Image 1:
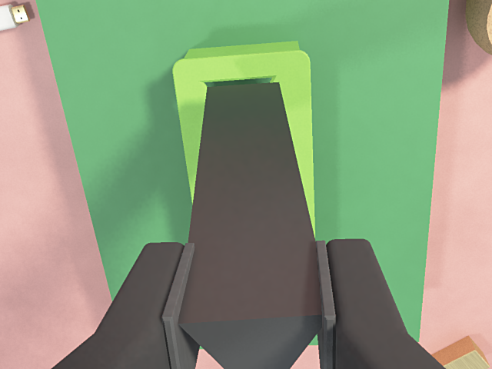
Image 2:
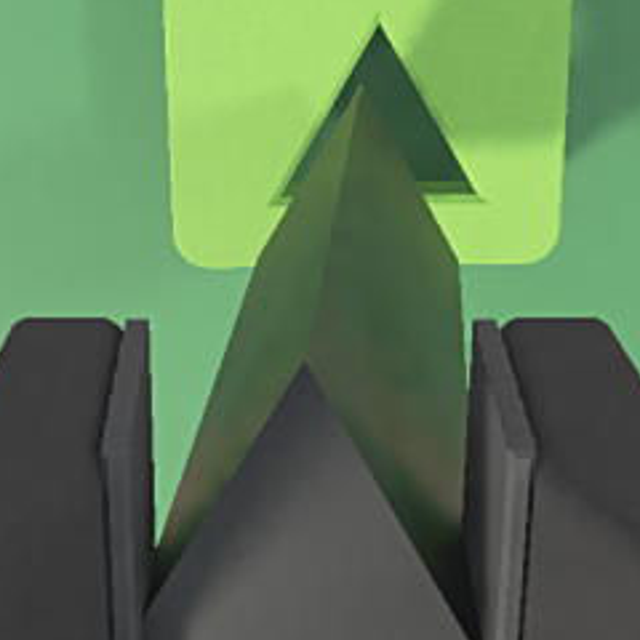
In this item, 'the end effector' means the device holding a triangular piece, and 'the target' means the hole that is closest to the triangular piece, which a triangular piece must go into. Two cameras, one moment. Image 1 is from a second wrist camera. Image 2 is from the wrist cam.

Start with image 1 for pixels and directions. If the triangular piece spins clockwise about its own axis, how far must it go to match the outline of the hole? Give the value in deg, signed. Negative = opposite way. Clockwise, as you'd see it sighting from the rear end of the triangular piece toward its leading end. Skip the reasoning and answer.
-1
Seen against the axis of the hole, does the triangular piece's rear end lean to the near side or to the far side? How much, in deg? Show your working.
If it were straight, the triangular piece would be seen about 19° from end-on
It's seen about 22° from end-on
Its rear end leans 22 - 19 = 3° to the far side, so its leading end points to the near side
Answer: far side, 3°
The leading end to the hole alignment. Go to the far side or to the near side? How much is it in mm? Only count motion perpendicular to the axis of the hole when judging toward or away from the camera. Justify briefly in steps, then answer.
Image 1: leading end at [244, 104], hole at [239, 99]
Image 2: leading end at [359, 201], hole at [378, 141]
Let g be the gap along the axis, d the offset away from image 1's camera, and s the offset to the right in image 1
s ≈ 2.2 mm
In image 1 it looks 1.2 mm out along the axis: 0.32 g + 0.95 d - 0.02 s = 1.2
In image 2 it looks 7.3 mm out along the axis: 0.24 g - 0.91 d - 0.35 s = 7.3
Solving: g = 16.9 mm, d = -4.4 mm
Answer: far side, 4.4 mm
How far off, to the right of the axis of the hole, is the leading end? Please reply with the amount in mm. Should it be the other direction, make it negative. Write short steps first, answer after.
Leading end at [244, 104], hole at [239, 99]
Gap along the axis ≈ 17.0 mm
Pushed straight in, it lands at [246, 90]
Its miss has a component of 5.4 px right
Scale that way ≈ 2.47 px/mm
Offset = 5.4 / 2.47 = 2.2 mm
Answer: 2.2
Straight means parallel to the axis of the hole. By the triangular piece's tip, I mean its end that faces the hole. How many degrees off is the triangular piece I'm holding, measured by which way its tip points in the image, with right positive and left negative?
-4°
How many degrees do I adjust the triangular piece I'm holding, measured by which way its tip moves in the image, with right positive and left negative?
4°
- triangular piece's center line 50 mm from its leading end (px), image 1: [247, 167]
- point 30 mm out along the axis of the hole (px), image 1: [235, 126]
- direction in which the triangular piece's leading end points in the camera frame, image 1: [-0.02, -0.50, 0.86]
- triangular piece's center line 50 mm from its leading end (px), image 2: [343, 304]
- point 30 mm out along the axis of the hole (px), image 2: [387, 200]
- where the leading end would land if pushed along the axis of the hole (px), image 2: [356, 168]
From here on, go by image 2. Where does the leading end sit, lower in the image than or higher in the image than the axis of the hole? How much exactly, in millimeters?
lower, 3.8 mm
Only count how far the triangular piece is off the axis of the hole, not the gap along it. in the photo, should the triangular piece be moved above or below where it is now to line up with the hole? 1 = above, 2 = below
1
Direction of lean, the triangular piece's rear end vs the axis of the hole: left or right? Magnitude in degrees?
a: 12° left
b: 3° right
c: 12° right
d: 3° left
d
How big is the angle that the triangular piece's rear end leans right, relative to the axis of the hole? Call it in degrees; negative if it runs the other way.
-3
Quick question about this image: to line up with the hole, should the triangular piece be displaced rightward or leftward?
It should be displaced rightward.
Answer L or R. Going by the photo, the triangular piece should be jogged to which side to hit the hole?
R
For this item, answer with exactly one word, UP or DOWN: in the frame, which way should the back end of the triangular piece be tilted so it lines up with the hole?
DOWN
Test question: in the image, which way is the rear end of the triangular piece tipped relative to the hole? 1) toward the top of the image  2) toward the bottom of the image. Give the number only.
1
